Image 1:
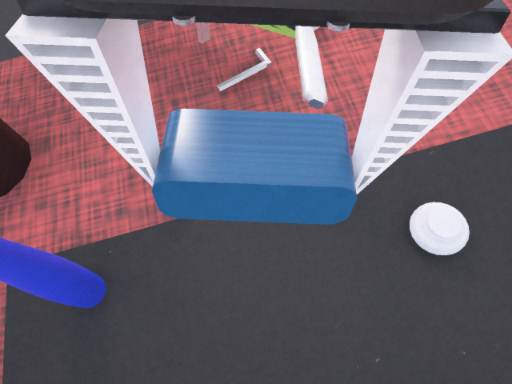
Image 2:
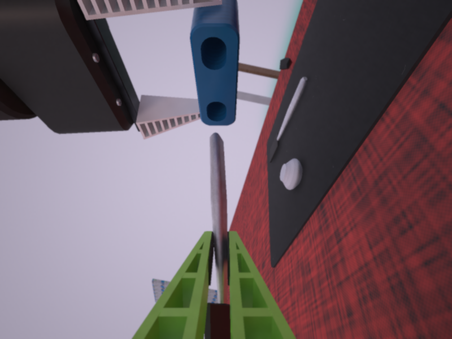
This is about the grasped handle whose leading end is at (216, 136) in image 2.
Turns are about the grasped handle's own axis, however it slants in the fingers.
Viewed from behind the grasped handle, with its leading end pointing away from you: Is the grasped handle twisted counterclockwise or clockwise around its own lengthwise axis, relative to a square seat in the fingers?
counterclockwise
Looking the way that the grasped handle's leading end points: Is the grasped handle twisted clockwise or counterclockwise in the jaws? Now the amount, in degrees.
counterclockwise, 24°
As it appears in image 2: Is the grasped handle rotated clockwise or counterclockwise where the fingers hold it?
counterclockwise
